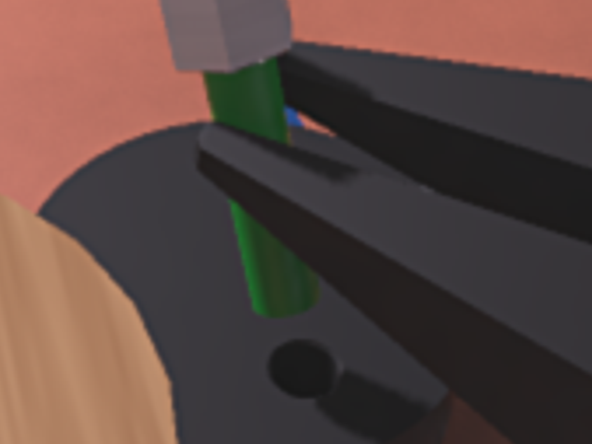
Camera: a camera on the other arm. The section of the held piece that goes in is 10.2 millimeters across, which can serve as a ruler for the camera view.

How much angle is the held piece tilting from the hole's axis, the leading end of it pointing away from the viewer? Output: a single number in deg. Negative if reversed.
-19.5

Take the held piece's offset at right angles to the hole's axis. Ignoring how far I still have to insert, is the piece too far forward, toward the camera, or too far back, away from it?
It's too far back.

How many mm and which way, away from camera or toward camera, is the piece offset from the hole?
3 mm away from the camera.

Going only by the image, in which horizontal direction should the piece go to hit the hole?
Rightward

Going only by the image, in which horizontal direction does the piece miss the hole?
Leftward

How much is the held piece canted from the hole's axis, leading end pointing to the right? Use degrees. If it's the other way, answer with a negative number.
16.9

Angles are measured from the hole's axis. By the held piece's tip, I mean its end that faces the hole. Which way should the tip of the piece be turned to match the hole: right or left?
Left
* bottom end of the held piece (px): (286, 299)
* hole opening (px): (305, 368)
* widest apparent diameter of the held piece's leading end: 69 px
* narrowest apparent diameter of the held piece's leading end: 33 px
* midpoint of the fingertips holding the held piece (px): (224, 98)
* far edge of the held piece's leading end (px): (293, 282)
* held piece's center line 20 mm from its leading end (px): (261, 178)
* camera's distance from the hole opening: 21.1 cm
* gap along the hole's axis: 13 mm
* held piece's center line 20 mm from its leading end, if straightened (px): (299, 206)
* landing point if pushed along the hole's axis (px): (280, 351)
